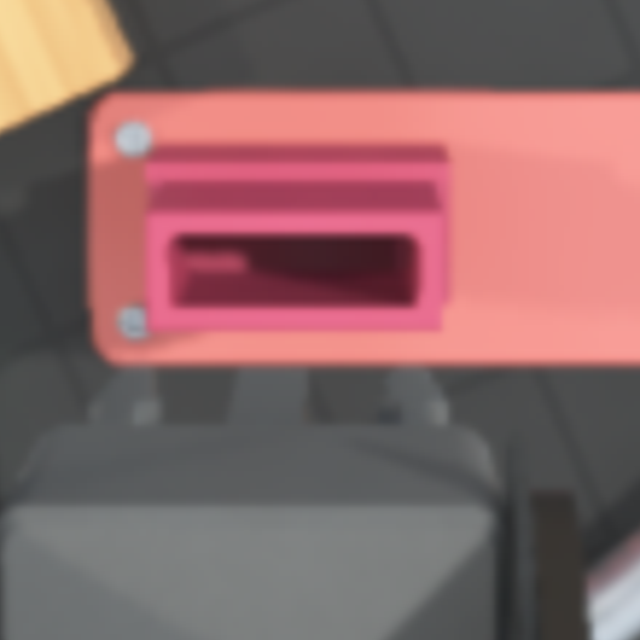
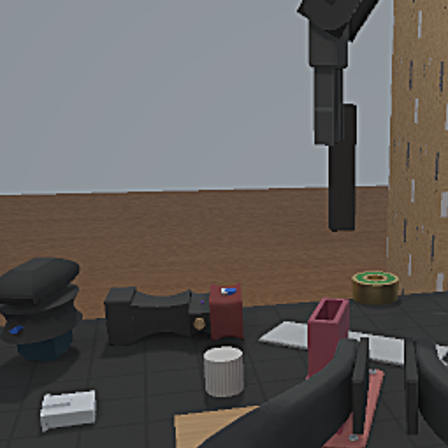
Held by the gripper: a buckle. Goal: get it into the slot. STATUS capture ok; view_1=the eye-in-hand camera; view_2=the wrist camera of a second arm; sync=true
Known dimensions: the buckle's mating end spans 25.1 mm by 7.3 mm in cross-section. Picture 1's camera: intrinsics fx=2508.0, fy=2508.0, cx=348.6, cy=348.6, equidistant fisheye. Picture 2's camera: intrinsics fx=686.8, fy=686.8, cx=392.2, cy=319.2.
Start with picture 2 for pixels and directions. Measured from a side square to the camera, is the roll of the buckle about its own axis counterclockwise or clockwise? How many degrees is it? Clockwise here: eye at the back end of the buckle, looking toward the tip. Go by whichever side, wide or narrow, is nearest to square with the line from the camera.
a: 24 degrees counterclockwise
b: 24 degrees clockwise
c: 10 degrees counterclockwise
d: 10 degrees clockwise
d
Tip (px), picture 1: (273, 412)
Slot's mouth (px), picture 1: (293, 271)
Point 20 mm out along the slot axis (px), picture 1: (289, 304)
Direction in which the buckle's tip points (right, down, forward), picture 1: [0.00, -0.18, 0.98]
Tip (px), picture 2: (329, 142)
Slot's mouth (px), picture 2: (329, 309)
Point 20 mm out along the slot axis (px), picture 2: (329, 263)
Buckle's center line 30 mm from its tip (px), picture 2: (329, 58)
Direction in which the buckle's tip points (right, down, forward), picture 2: [-0.03, 0.94, 0.35]
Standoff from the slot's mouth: 68 mm
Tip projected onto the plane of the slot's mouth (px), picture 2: (329, 309)
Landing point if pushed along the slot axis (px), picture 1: (293, 271)
